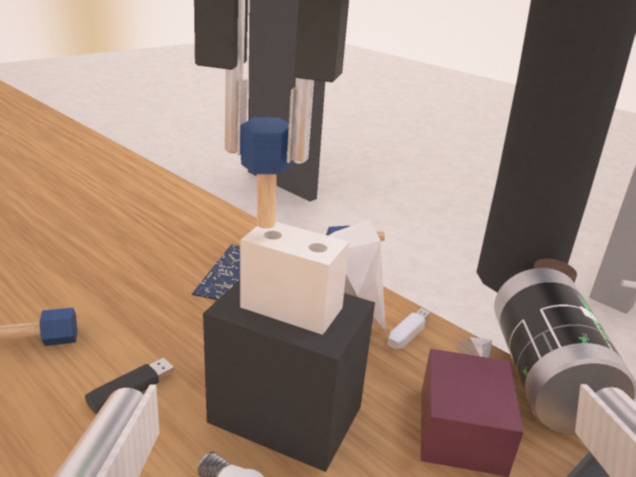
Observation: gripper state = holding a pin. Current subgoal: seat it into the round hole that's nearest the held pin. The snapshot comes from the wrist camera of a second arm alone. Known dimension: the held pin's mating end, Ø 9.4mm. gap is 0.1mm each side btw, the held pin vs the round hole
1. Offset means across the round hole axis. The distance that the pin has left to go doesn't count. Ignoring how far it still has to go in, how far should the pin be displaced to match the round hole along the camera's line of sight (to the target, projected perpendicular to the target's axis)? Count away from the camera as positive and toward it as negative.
+2.7 mm
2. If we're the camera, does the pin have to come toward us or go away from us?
away from us
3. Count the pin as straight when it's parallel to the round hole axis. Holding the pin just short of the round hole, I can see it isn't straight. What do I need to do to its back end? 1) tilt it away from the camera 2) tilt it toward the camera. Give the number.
1
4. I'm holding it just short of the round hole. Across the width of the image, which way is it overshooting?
To the left.
